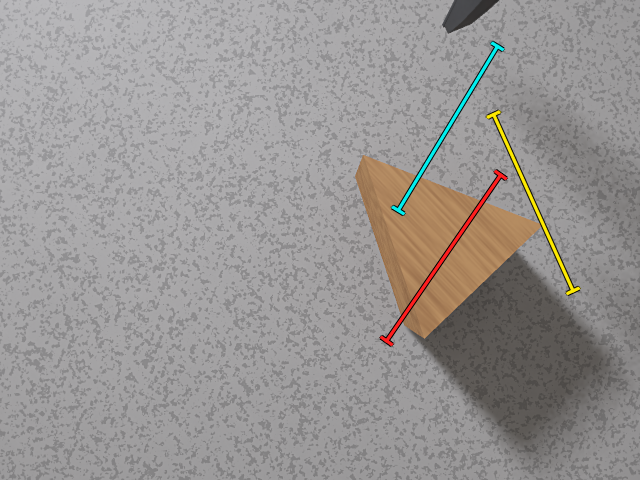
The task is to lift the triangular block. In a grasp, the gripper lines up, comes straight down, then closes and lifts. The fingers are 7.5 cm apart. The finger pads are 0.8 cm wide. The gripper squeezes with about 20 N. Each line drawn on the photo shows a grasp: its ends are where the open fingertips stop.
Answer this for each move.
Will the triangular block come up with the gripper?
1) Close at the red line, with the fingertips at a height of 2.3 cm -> Yes
